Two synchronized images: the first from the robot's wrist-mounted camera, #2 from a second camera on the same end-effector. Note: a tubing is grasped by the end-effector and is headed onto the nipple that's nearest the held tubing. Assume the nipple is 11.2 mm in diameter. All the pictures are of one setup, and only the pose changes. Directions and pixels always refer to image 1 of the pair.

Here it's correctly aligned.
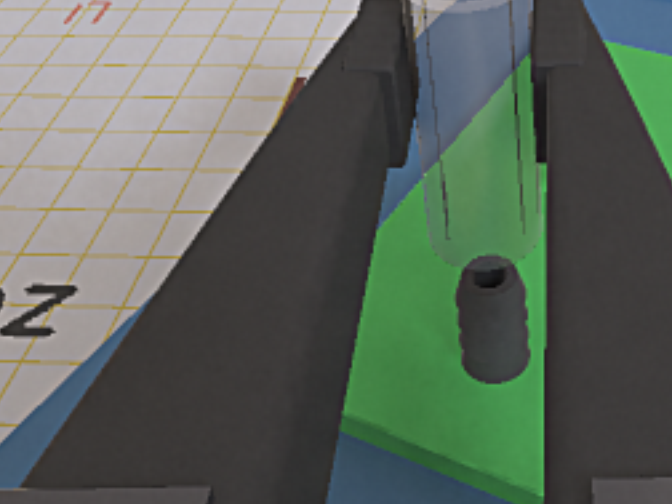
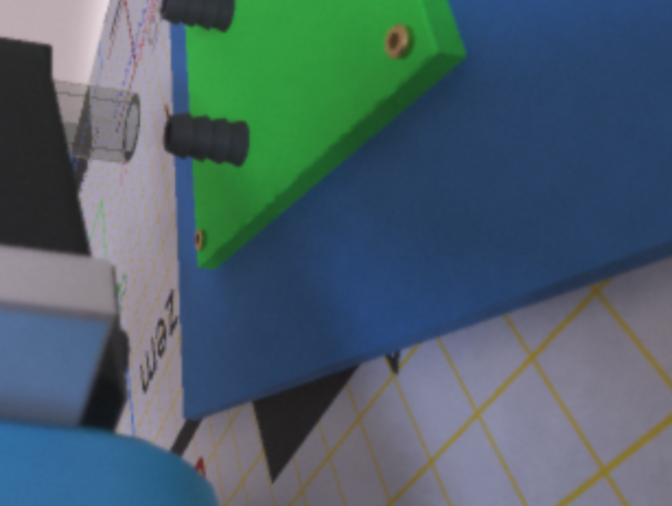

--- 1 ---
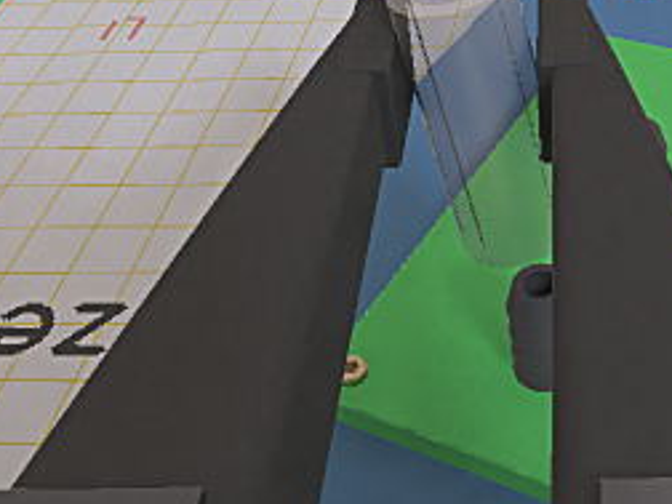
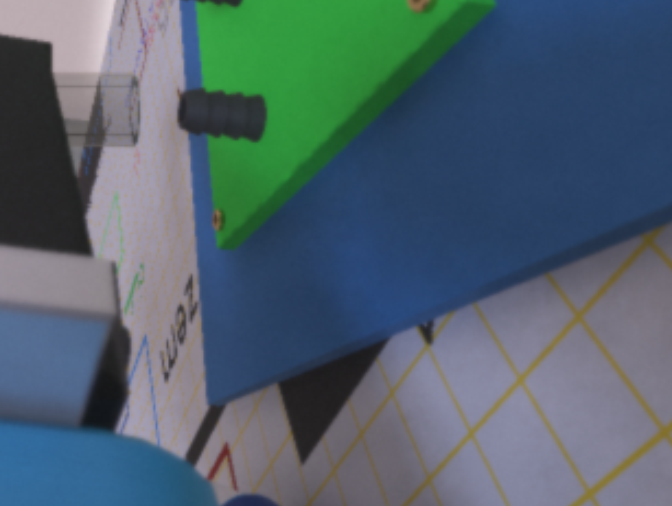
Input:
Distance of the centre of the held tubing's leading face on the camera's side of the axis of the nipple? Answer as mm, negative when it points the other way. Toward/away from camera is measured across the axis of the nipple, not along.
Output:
-1
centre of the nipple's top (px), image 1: [539, 283]
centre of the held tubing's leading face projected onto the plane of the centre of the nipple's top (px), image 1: [523, 278]
